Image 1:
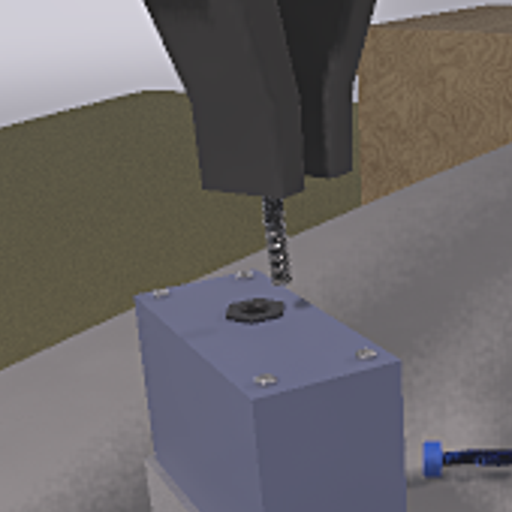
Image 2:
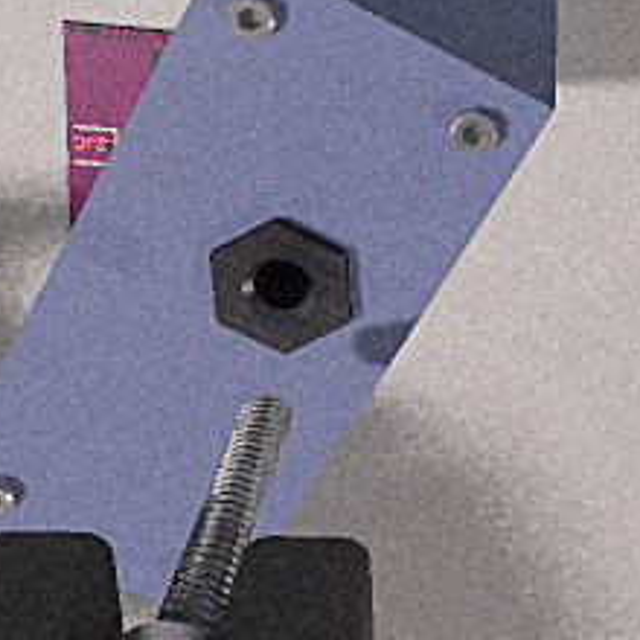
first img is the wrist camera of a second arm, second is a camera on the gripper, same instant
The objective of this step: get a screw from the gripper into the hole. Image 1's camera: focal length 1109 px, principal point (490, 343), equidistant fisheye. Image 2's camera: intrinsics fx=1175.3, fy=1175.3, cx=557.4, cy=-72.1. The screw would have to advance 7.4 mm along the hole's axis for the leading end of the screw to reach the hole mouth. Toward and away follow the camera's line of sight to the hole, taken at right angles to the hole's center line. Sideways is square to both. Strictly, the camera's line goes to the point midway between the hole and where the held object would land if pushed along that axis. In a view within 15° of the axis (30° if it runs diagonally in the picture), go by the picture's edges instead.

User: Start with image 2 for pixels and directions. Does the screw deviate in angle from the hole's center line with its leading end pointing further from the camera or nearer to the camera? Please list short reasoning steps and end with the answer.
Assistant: Leading end at (267, 414)
20 mm back along its center line: (204, 583)
If it were straight, that would be at (205, 597)
The difference has a component of 12.5 px nearer to the camera
At about 9.84 px/mm, that's 12.5 / 9.84 = 1.3 mm
Its back end leans asin(1.3 / 20) = 4° that way, so its leading end points further from the camera
Answer: Further

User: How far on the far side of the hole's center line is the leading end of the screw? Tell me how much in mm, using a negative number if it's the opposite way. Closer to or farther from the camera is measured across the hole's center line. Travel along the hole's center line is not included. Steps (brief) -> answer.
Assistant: Image 2: leading end at (267, 414), hole at (280, 290)
Image 1: leading end at (282, 283), hole at (255, 308)
Let g be the gap along the axis, d the offset away from image 2's camera, and s the offset to the right in image 2
s ≈ 2.9 mm
In image 2 it looks 10.7 mm out along the axis: 0.61 g + 0.79 d - 0.02 s = 10.7
In image 1 it looks 5.2 mm out along the axis: 0.94 g - 0.29 d + 0.18 s = 5.2
Solving: g = 7.4 mm, d = 7.9 mm
Answer: 7.9

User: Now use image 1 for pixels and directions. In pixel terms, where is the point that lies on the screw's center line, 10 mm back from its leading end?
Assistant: (277, 241)

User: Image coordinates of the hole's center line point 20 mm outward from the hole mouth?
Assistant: (248, 226)

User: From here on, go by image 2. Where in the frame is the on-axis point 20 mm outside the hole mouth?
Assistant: (223, 440)

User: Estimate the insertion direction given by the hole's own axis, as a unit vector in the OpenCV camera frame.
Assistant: [0.01, -0.32, 0.95]

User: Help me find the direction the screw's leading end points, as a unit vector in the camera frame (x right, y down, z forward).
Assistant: [0.01, -0.25, 0.97]

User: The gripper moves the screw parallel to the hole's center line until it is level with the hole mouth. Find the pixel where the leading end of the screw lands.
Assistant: (285, 361)

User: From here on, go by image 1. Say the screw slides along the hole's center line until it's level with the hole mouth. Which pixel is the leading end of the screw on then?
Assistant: (284, 313)

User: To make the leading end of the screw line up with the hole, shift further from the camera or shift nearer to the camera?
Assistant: Further
